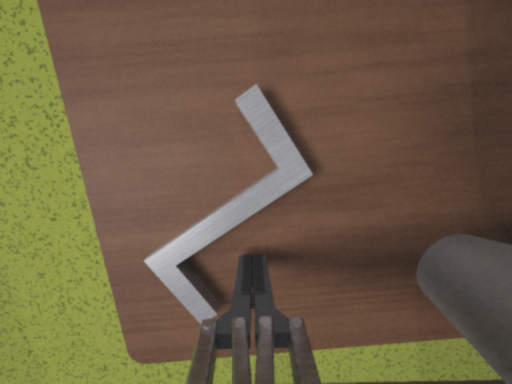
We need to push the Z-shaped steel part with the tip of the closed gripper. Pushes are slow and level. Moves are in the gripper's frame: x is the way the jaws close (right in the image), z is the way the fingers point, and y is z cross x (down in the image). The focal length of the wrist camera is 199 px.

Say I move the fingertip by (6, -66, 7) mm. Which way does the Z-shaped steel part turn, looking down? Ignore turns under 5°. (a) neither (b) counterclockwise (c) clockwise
b
